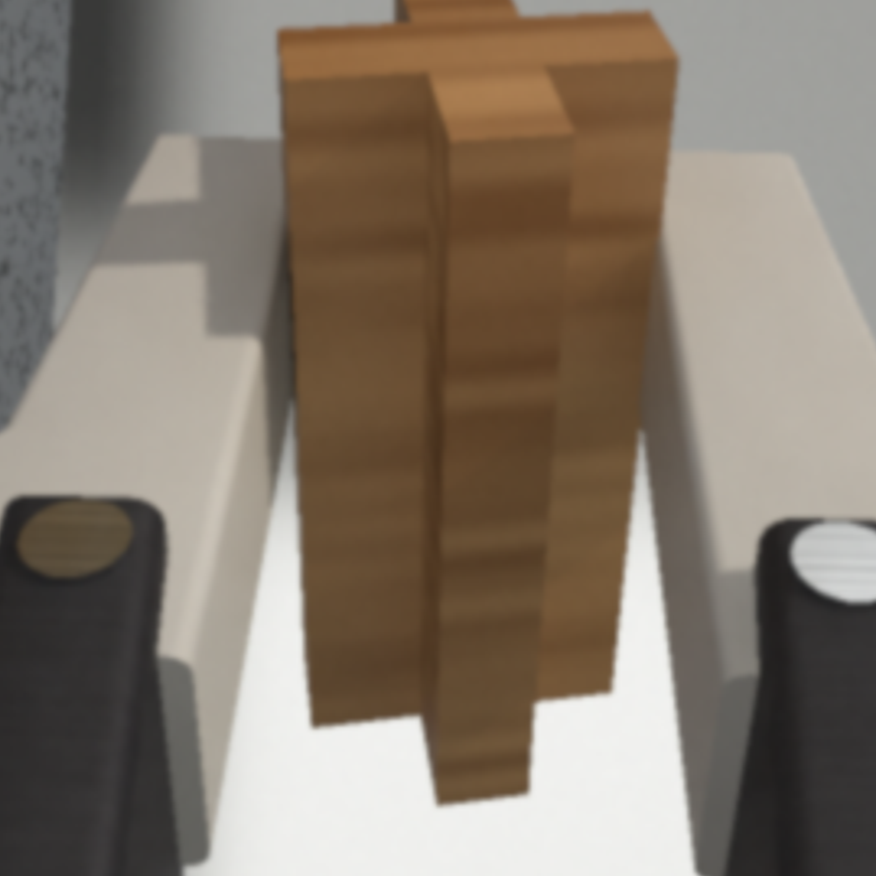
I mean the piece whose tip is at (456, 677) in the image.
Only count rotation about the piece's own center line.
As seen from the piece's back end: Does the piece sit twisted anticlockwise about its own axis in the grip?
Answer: Yes

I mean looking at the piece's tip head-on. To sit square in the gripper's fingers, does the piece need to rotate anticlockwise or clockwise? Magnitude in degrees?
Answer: Anticlockwise, 10.7°
